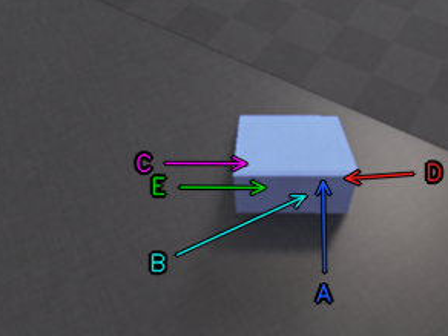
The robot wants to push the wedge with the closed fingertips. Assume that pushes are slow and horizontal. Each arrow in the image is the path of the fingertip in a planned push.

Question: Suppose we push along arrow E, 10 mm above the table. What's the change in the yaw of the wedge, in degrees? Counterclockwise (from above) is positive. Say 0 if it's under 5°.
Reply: 20
